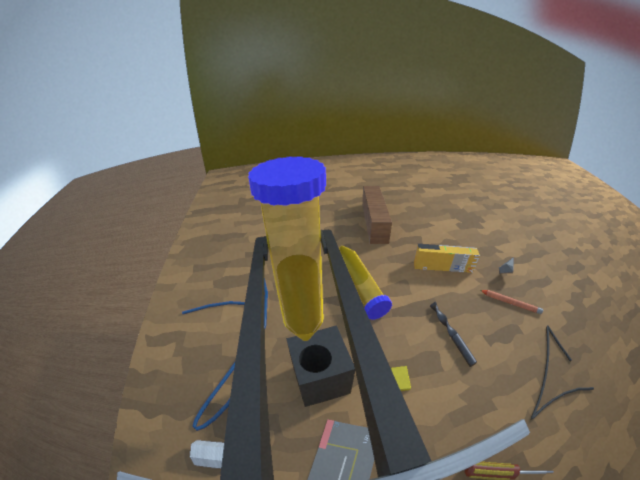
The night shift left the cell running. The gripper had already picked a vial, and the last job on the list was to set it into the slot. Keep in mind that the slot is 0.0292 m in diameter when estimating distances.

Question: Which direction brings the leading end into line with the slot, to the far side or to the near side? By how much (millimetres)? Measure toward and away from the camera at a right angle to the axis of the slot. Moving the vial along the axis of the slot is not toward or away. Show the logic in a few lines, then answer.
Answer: Leading end at (305, 337), slot at (315, 358)
Gap along the axis ≈ 38.1 mm
Pushed straight in, it lands at (308, 359)
Its miss has a component of 0.8 px to the near side
Scale that way ≈ 0.97 px/mm
Offset = 0.8 / 0.97 = 0.8 mm
Answer: Far side, 0.8 mm
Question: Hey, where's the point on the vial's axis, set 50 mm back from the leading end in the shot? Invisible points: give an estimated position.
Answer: (300, 294)
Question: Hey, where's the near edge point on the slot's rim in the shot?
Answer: (317, 372)
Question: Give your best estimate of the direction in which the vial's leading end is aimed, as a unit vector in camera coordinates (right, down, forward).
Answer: [0.05, 0.81, 0.58]
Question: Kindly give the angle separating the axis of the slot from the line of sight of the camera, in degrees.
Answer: 28°
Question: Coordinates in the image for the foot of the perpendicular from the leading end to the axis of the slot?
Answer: (313, 335)
